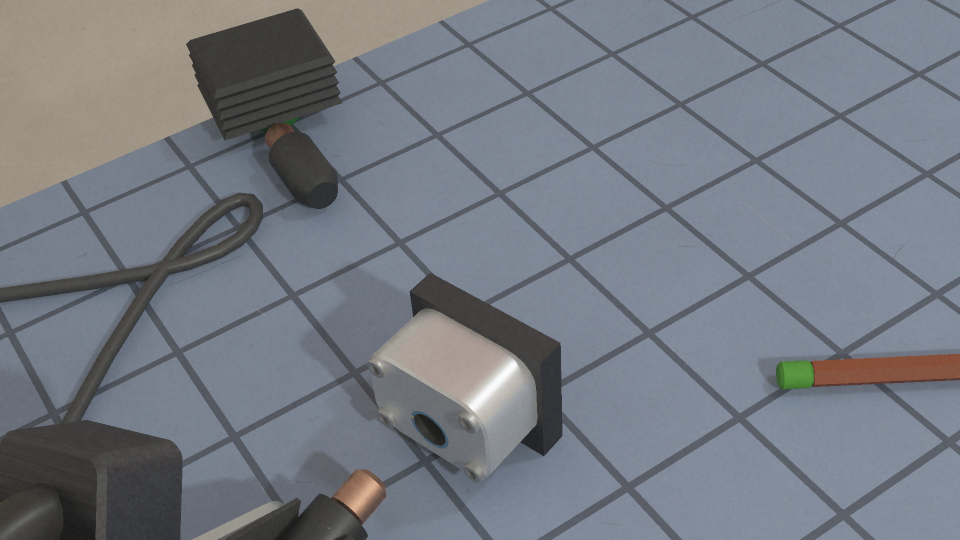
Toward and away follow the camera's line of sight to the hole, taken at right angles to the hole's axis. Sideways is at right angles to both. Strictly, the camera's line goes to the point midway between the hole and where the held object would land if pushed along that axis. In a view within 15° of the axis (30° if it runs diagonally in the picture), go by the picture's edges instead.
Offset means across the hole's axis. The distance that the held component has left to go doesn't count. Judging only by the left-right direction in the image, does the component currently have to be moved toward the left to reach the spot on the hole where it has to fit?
No
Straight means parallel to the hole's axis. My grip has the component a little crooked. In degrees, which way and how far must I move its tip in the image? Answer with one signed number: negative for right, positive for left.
-4°
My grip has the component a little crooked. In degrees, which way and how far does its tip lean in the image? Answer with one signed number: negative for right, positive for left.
4°
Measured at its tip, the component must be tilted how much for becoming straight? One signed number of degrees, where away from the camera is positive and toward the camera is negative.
+7°
